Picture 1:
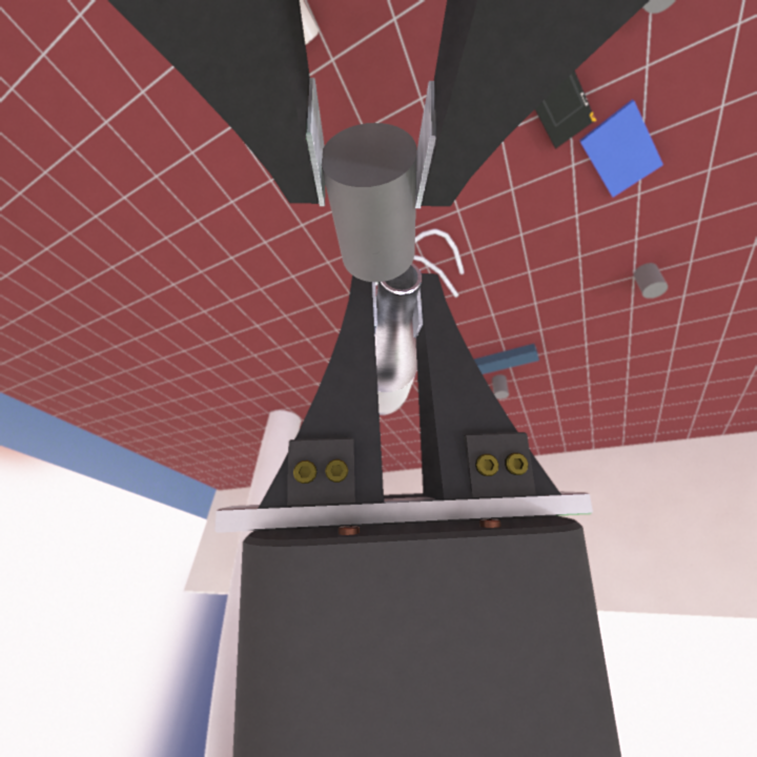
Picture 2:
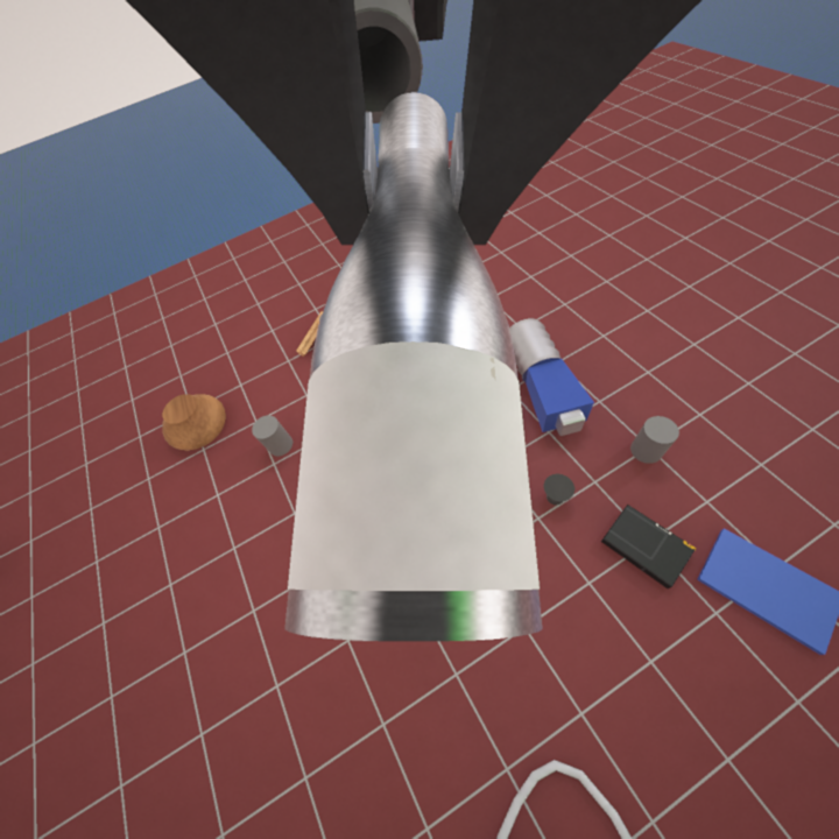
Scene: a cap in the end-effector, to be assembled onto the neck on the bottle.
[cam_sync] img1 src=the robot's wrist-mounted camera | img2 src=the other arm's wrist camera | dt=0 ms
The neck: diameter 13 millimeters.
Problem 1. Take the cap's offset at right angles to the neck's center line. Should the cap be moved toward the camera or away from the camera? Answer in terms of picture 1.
away from the camera
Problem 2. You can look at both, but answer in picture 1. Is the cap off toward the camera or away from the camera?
toward the camera
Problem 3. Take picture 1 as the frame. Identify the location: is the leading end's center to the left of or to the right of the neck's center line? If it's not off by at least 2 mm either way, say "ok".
left
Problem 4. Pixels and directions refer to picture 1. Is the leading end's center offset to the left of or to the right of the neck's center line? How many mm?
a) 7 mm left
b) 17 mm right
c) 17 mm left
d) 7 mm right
a
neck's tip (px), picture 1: (400, 275)
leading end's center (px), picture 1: (378, 253)
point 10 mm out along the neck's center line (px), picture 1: (405, 251)
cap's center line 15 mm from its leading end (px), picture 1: (373, 206)
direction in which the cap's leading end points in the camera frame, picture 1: [0.09, 0.41, 0.91]
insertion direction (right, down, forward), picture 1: [-0.06, 0.41, 0.91]
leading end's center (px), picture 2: (374, 72)
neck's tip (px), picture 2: (413, 129)
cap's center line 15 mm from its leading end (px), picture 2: (366, 28)
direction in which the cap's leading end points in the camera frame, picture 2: [0.14, 0.92, -0.36]
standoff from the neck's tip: 12 mm
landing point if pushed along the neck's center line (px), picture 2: (372, 113)
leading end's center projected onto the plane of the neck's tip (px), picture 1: (375, 283)
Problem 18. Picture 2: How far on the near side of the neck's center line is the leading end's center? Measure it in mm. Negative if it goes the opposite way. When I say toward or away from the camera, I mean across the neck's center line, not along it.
2
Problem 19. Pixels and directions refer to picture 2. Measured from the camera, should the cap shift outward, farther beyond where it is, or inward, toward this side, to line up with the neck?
Outward
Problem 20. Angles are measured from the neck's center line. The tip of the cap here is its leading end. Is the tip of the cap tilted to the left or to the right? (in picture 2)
The tip is tilted to the right.
